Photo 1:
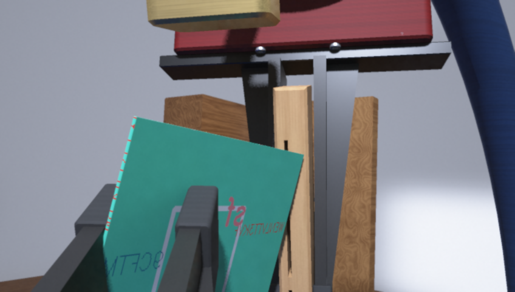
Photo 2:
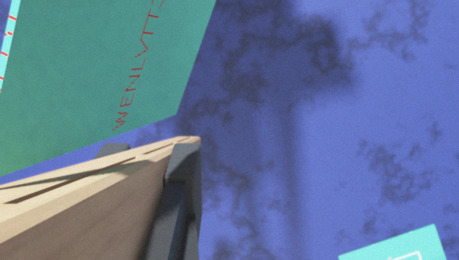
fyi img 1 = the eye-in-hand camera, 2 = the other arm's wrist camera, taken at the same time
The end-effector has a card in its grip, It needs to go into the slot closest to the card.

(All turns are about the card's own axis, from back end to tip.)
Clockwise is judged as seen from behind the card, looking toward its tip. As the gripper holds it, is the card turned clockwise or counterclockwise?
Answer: Clockwise
